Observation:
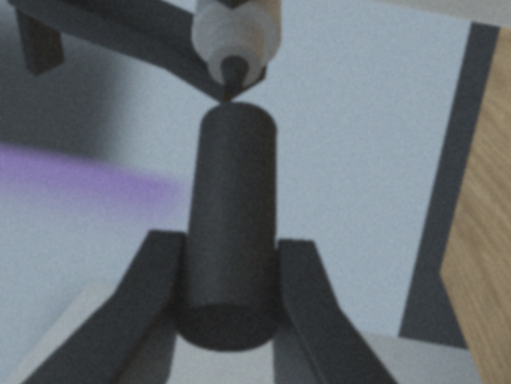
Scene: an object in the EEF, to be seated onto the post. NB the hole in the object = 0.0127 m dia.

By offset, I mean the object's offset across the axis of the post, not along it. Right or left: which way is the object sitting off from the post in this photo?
right
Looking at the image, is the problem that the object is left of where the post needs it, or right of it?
It's right of it.
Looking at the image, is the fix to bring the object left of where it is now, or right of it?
The fix is to bring it left.
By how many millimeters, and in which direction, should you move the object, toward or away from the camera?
5 mm toward the camera
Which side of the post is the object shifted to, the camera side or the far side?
The far side, 5 mm.
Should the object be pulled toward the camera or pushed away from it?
pulled
